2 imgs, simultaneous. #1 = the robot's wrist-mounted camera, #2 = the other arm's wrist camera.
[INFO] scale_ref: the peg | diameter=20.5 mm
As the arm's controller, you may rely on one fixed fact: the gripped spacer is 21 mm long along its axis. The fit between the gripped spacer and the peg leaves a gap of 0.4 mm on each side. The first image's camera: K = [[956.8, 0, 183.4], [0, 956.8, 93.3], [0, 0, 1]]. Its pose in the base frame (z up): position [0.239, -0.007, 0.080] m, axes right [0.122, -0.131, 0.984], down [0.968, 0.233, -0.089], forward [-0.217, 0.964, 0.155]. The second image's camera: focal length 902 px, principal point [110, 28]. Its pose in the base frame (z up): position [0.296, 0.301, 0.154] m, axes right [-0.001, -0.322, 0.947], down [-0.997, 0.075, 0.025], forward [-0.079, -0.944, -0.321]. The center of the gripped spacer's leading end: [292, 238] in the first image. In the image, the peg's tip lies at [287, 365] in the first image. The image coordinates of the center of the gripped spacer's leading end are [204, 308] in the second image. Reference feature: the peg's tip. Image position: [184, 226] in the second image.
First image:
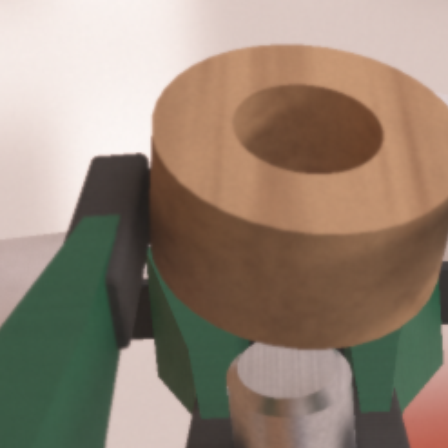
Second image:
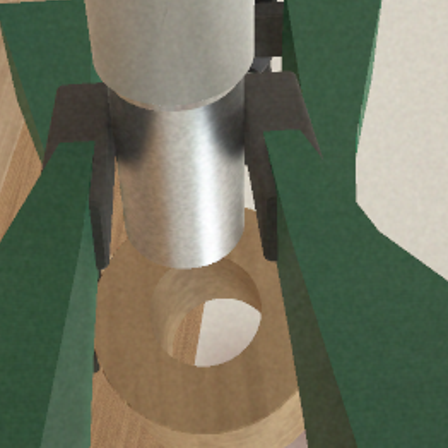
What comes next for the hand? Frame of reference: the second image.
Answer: Tilt the gripped spacer's rear end 9° to the left and 13° nearer to the camera, pivoting on its leading end. Move the gripped spacer 2.6 mm to the left. Then slide it straight on.
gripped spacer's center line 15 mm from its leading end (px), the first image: [302, 162]
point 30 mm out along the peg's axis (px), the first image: [272, 202]
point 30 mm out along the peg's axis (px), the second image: [191, 329]
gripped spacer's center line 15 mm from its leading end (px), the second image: [217, 337]
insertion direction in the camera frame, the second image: [-0.10, -0.79, -0.61]
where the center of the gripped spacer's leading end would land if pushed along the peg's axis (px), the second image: [200, 226]
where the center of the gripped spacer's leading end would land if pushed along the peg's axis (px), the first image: [303, 364]
